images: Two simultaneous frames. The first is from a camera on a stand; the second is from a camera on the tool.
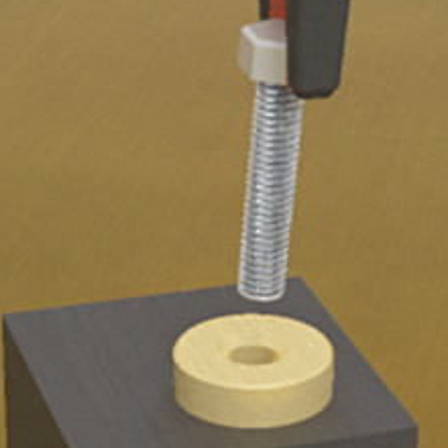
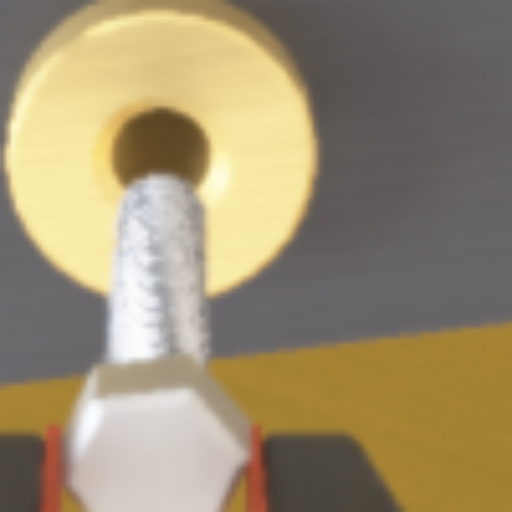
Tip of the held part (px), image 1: [260, 291]
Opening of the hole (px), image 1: [253, 348]
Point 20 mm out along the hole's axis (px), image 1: [255, 203]
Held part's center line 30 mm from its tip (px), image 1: [282, 66]
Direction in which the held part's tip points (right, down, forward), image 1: [-0.11, 0.91, 0.40]
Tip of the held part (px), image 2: [162, 216]
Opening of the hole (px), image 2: [161, 162]
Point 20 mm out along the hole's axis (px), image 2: [162, 272]
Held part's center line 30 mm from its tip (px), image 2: [154, 436]
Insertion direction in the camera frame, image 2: [0.00, -0.40, 0.92]
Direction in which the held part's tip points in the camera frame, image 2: [0.02, -0.46, 0.89]
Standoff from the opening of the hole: 8.0 mm
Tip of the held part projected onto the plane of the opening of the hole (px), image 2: [161, 174]
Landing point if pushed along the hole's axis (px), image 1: [259, 348]

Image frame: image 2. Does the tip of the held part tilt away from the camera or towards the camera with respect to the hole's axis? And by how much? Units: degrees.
Towards, 4°

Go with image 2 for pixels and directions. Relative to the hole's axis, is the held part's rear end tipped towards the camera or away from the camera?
Away

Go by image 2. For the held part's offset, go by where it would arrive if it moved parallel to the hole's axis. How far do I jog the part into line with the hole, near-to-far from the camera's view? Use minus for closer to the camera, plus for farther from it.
-0.8 mm

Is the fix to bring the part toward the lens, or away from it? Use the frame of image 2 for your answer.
Toward the lens, 0.8 mm.

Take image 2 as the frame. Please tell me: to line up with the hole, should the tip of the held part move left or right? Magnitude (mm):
0.0 mm

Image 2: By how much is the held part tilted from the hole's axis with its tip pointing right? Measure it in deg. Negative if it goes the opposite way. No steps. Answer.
+1

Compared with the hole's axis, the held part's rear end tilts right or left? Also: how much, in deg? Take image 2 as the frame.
Left, 1°
